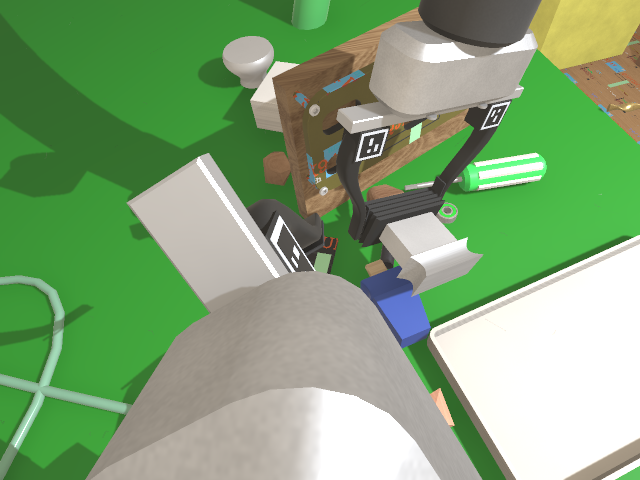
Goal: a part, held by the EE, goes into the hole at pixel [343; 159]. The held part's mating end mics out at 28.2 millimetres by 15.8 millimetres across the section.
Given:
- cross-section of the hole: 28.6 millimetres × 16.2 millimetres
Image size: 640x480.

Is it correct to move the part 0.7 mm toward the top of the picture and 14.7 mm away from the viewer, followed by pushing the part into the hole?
No. That move goes the wrong way. Tilt the part's rear end 6.1° toward the top of the picture, pivoting on its leading end. Twist it 21.1° anticlockwise, as seen from its rear end. Move the part 0.7 mm toward the top of the picture and 14.7 mm toward the viewer. Then guide it straight in.
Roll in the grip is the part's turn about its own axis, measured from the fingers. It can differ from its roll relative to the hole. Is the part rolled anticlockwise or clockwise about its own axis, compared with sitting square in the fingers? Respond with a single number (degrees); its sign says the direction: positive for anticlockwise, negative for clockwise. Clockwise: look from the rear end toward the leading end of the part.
-5.8
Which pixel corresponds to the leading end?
x=376, y=190
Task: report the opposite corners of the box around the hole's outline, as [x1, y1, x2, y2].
[326, 143, 360, 174]
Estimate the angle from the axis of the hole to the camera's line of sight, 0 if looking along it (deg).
54.8
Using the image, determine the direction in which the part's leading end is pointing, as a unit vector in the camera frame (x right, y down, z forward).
[-0.49, -0.72, 0.49]
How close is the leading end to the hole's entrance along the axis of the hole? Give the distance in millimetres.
26.4 mm
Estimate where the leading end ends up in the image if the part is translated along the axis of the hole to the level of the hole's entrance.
x=352, y=168
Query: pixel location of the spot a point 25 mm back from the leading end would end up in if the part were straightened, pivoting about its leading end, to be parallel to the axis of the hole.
x=402, y=214
